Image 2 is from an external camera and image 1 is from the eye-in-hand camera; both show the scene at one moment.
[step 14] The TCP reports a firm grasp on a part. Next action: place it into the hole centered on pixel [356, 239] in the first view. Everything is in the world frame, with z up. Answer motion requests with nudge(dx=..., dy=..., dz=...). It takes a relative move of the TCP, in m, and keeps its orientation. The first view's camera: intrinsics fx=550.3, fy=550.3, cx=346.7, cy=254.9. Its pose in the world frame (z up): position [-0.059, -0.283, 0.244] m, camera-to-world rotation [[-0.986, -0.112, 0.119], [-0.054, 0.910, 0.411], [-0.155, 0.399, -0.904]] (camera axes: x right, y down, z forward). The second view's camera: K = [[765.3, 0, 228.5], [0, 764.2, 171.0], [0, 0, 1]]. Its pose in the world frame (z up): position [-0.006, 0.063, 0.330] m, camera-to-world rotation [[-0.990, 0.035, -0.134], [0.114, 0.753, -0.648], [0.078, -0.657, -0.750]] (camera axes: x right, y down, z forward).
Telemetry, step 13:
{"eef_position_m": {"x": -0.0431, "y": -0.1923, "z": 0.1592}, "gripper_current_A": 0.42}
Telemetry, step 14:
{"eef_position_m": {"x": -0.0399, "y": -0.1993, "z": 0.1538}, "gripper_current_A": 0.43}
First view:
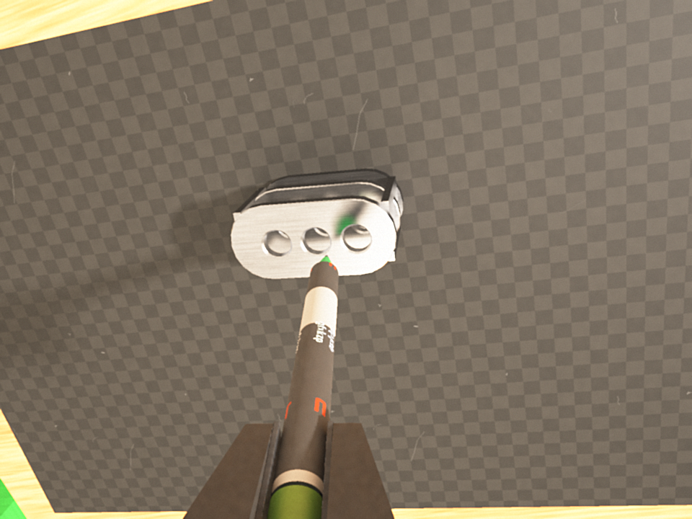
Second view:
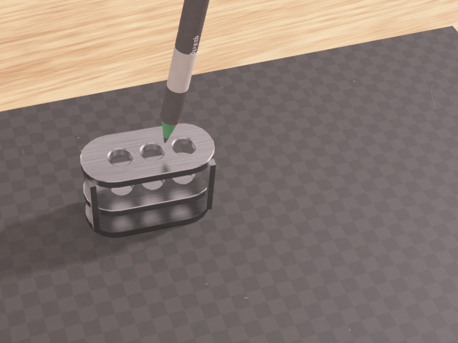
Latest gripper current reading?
0.43 A
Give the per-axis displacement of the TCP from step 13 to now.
{"x": 0.0032, "y": -0.0070, "z": -0.0054}
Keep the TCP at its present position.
nudge(dx=0.0000, dy=0.0000, dz=0.0000)
